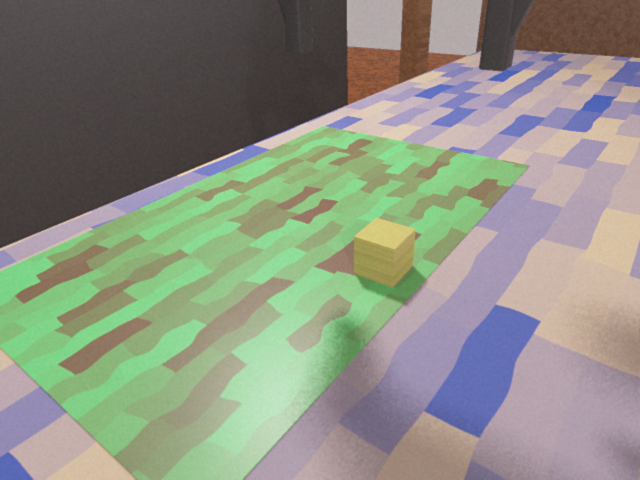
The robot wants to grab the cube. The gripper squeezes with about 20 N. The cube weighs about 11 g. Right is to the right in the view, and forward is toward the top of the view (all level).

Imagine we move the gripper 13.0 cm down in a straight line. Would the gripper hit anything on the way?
Yes.
